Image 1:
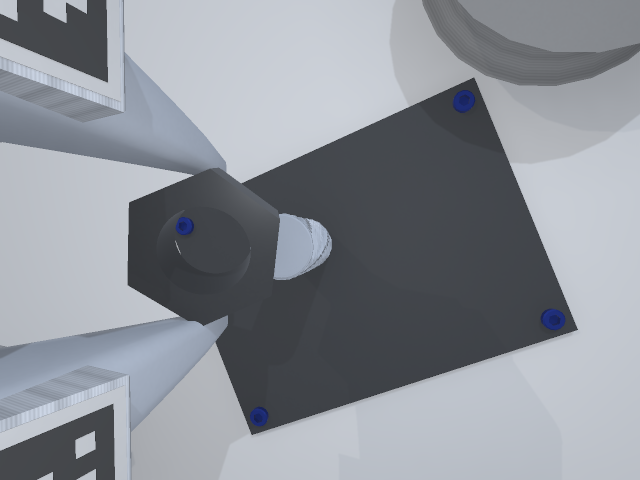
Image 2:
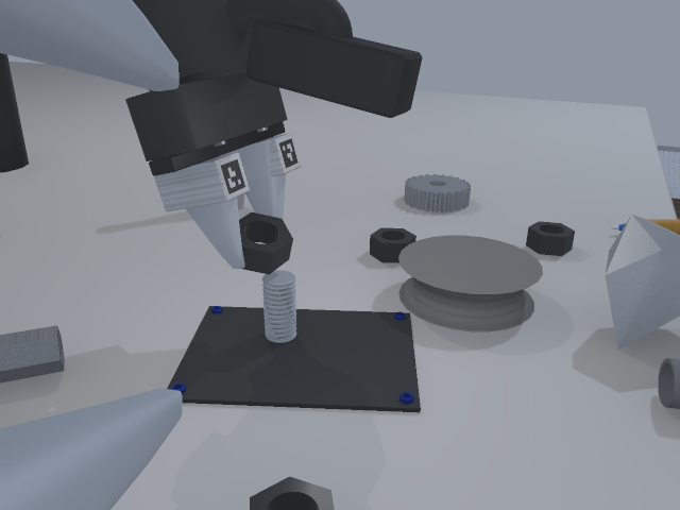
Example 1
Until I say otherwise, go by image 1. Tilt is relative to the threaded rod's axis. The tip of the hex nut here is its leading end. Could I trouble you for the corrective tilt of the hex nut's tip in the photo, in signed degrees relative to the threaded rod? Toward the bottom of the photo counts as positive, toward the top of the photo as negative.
+12.0°

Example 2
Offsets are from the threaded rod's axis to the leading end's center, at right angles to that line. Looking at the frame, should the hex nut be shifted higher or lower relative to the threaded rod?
Lower

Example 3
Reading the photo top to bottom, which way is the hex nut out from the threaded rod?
Toward the top

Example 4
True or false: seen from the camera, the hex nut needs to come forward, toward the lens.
True

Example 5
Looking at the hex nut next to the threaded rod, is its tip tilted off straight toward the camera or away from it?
Its tip is tilted off away from the camera.

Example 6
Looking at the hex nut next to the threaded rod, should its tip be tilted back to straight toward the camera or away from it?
Its tip should be tilted back toward the camera.
